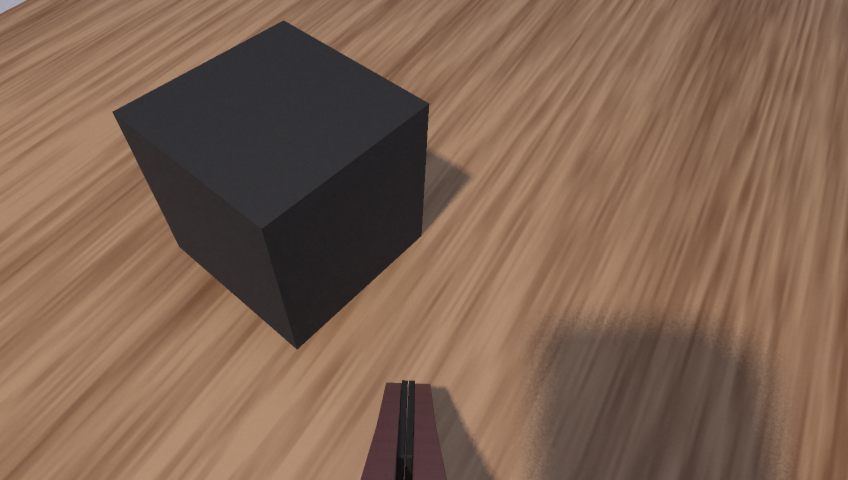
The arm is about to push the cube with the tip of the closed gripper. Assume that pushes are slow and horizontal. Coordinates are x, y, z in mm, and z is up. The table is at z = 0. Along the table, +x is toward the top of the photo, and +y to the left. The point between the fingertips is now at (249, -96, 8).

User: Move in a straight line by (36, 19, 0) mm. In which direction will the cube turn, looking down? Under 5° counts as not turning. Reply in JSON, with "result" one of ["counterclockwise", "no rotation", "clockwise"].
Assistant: {"result": "no rotation"}

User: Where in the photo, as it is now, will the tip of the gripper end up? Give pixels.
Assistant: (331, 257)
